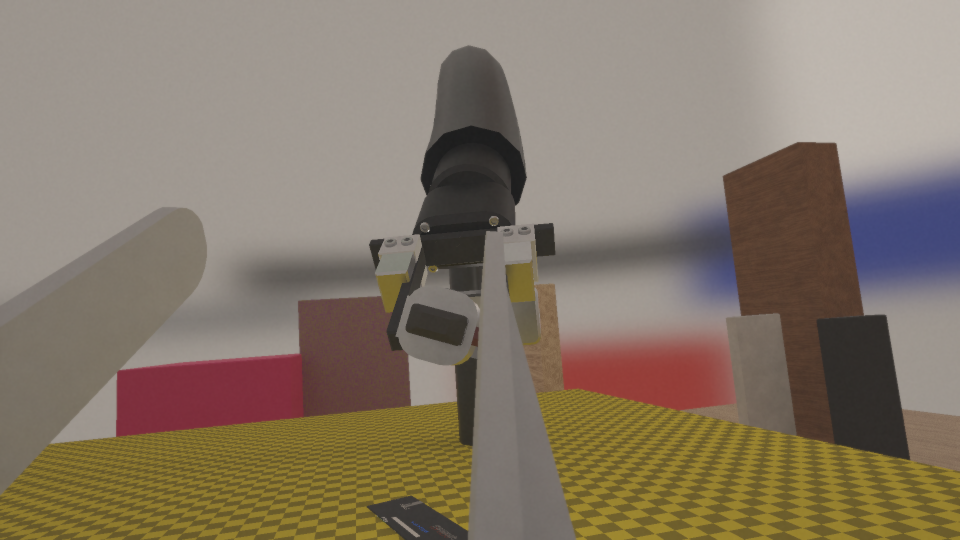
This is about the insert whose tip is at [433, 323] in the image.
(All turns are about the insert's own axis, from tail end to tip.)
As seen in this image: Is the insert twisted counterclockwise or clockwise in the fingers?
Clockwise

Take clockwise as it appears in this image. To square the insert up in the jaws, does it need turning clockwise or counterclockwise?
Counterclockwise

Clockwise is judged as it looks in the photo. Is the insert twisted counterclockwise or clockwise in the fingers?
Clockwise

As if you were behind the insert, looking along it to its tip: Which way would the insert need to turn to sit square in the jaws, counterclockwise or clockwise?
Clockwise

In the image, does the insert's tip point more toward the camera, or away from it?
Toward
